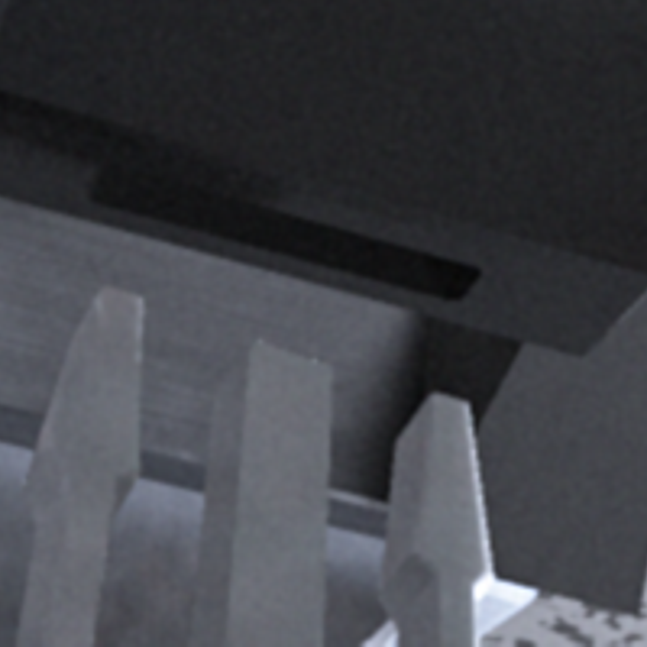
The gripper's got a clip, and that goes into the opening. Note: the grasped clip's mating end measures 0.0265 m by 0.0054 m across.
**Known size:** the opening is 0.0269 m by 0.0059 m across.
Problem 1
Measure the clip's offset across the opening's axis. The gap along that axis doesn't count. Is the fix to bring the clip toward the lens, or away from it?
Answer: Away from the lens, 7 mm.
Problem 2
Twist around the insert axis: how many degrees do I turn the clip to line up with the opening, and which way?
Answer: 7°, counterclockwise
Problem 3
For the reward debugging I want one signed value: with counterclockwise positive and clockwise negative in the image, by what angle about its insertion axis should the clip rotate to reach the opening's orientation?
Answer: 7°
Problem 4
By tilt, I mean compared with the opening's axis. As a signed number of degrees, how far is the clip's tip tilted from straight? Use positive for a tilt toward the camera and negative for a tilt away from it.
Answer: -18°
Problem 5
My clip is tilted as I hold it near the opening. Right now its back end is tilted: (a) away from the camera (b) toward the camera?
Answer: b
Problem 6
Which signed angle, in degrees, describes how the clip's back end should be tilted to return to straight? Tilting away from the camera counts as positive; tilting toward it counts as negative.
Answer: +18°
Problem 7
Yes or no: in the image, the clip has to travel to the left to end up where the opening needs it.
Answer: Yes
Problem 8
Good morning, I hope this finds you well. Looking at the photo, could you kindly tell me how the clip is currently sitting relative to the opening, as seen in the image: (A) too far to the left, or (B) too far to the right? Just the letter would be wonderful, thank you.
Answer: B
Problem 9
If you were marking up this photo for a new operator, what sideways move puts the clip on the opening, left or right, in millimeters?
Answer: Left, 1 mm
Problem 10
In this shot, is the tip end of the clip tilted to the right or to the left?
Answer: It's tilted to the left.
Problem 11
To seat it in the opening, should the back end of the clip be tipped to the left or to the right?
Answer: left
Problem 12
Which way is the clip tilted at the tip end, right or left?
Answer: Left
